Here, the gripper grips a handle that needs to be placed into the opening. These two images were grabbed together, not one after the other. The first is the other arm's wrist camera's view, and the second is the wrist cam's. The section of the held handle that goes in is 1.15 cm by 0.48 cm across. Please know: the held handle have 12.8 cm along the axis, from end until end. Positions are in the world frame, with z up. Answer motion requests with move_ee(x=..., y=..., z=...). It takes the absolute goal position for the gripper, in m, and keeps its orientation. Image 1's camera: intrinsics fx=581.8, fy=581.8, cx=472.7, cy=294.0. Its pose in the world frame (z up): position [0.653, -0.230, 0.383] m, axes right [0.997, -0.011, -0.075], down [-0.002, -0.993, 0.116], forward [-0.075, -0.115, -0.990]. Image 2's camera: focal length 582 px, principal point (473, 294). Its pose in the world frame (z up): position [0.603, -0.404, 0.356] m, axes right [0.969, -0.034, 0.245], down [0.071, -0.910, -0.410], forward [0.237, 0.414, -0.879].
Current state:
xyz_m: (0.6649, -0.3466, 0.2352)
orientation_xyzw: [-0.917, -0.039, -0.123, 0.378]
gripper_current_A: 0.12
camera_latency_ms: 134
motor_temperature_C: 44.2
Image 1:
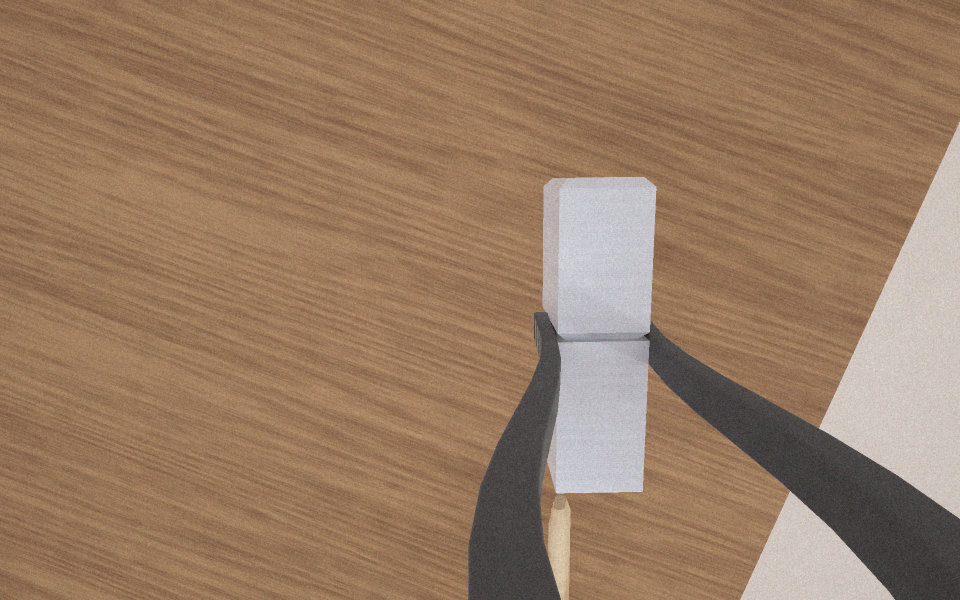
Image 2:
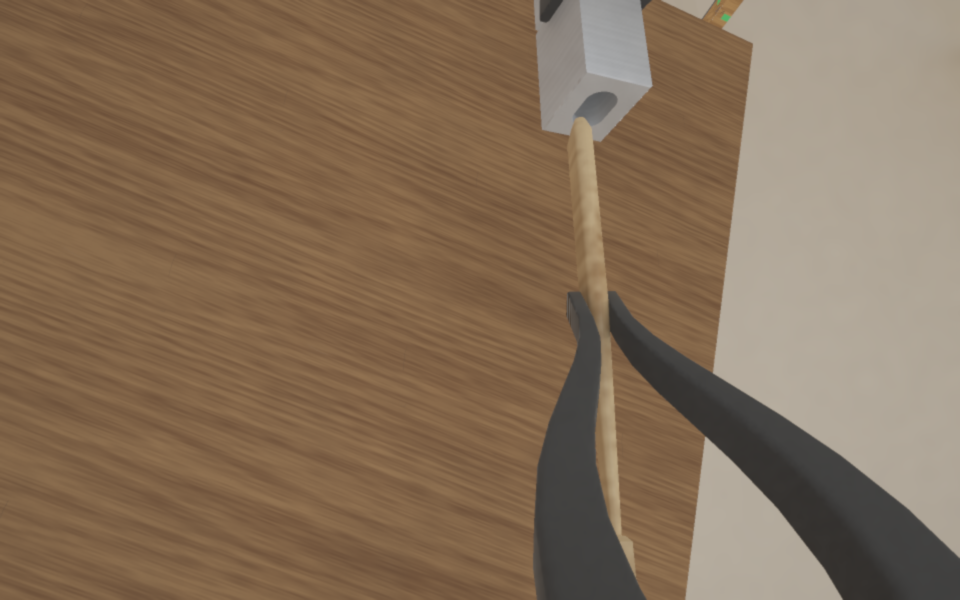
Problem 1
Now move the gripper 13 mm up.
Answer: move_ee(x=0.6649, y=-0.3466, z=0.2482)
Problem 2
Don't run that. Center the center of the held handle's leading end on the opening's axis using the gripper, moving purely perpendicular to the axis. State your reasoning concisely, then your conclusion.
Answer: Now at (0.6649, -0.3466, 0.2352)
Move by (0.0071, 0.0003, -0.0033)
x: 0.6649 + 0.0071 = 0.6720
y: -0.3466 + 0.0003 = -0.3463
z: 0.2352 - 0.0033 = 0.2319
=> move_ee(x=0.6720, y=-0.3463, z=0.2319)
